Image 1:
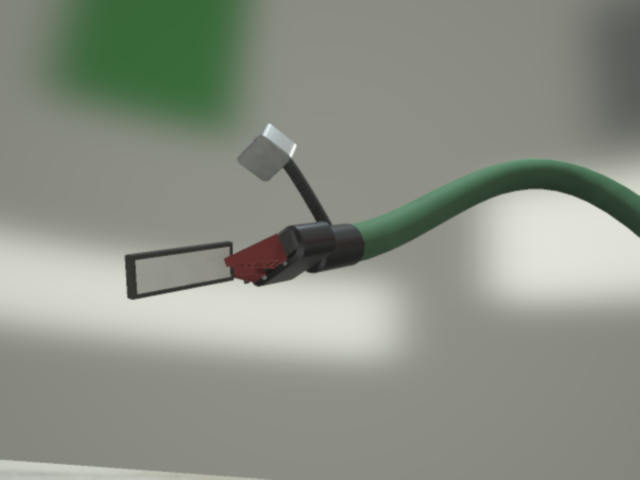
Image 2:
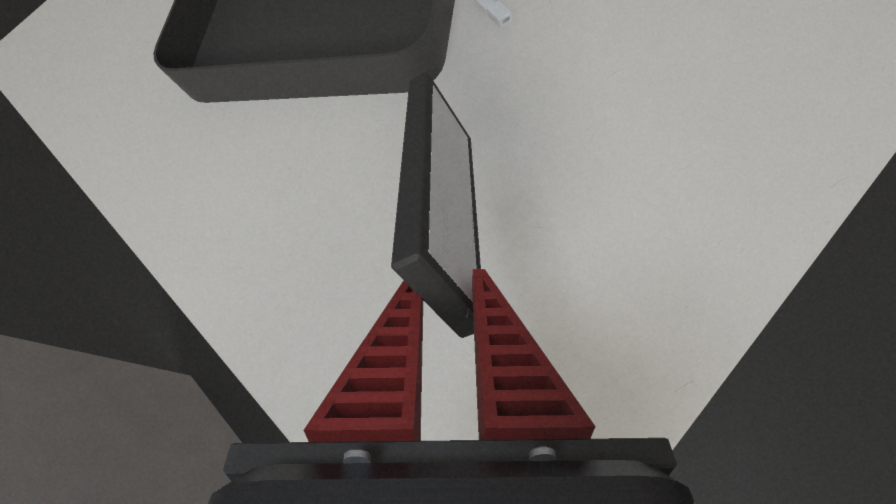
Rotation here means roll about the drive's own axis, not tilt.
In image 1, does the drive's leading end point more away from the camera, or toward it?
Toward

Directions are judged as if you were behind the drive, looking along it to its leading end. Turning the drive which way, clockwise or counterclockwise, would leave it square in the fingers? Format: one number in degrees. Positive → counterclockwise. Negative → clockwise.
-30

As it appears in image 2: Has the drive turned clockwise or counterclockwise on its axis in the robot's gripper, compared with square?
Counterclockwise
